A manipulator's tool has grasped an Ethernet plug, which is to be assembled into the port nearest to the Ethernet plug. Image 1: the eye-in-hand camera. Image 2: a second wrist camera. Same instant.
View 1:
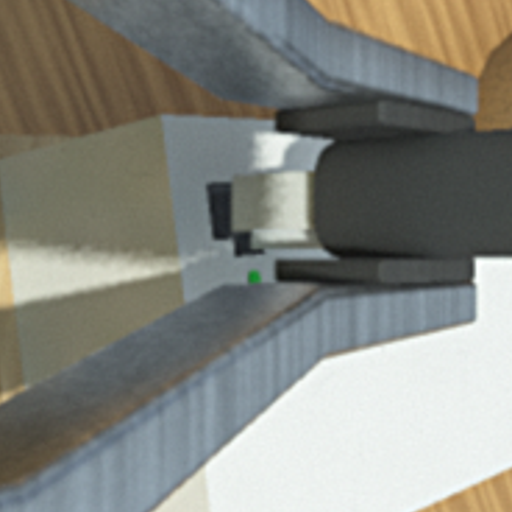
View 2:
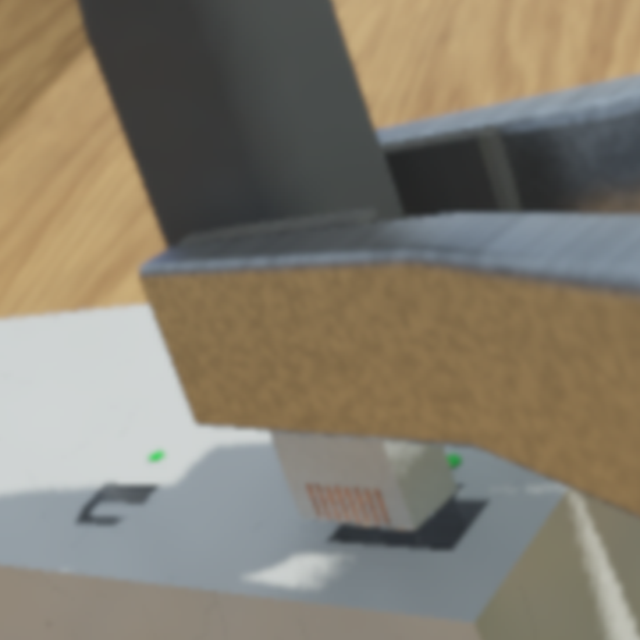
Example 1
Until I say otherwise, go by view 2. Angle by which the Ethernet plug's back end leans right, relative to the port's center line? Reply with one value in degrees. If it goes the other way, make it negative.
+4

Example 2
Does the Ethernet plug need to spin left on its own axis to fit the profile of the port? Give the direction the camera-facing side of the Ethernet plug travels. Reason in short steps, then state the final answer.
Across its tip, its midline runs from (323, 501) to (437, 512)
Matched to the port, that would run from (320, 504) to (439, 509)
So it's rolled about 4° left
So: No

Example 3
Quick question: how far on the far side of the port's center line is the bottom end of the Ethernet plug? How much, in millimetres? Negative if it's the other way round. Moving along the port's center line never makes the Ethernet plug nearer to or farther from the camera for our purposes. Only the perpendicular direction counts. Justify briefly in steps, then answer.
View 2: tip at (377, 506), port at (405, 521)
View 1: tip at (264, 204), port at (244, 210)
Let g be the gap along the axis, d the offset away from view 2's camera, and s the offset to the right in view 2
s ≈ -1.6 mm
In view 2 it looks 2.0 mm out along the axis: 0.85 g + 0.53 d = 2.0
In view 1 it looks -0.2 mm across the axis (down is positive): 0.82 d + 0.57 s = -0.2
Solving: g = 1.8 mm, d = 0.9 mm
So: +0.9

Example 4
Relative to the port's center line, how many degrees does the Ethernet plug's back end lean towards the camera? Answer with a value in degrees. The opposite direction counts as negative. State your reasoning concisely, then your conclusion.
Tip at (377, 506)
30 mm back along its center line: (266, 193)
If it were straight, that would be at (245, 211)
The difference has a component of 9.9 px farther from the camera
At about 3.86 px/mm, that's 9.9 / 3.86 = 2.6 mm
Its back end leans asin(2.6 / 30) = 5° that way, so its tip points closer to the camera
So: -5
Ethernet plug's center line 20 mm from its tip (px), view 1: (393, 200)
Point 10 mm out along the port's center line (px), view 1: (304, 198)
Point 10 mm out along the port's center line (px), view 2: (364, 427)
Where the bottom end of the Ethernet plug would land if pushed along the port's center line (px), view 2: (385, 523)
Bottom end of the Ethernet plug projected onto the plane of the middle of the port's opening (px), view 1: (254, 206)
